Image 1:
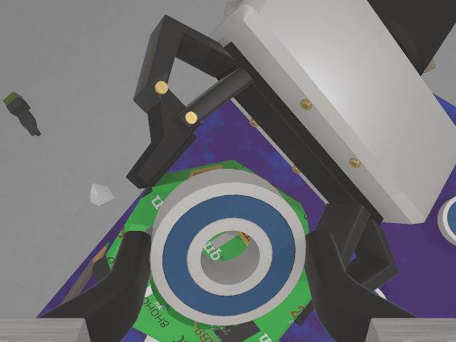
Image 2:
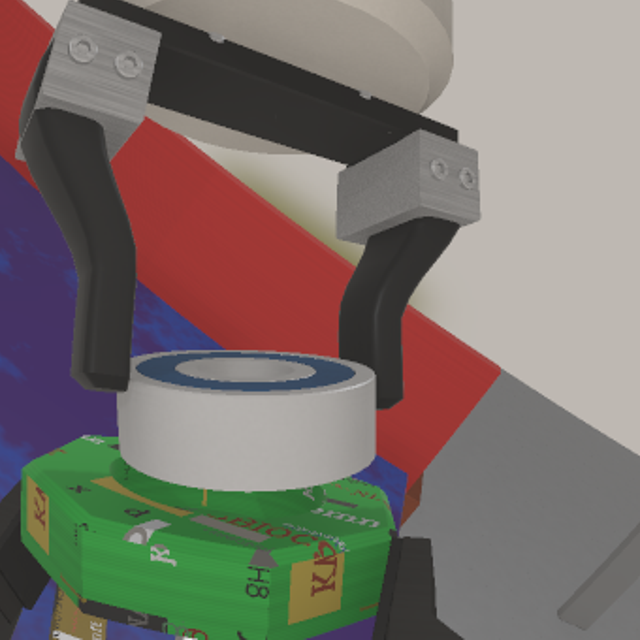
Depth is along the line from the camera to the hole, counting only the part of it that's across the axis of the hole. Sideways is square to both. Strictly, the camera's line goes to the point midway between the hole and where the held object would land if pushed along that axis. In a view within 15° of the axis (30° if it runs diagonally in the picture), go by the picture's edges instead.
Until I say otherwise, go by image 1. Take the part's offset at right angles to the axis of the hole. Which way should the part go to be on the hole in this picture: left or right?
left
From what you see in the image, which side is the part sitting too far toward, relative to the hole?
The right
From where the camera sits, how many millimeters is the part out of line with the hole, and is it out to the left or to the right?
3.5 mm, to the right
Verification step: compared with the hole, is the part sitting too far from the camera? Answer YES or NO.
NO
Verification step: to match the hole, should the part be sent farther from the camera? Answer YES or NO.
YES
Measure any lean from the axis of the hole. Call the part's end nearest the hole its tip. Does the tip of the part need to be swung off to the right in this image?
Yes.
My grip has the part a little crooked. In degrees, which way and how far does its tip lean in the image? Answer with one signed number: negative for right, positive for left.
8°
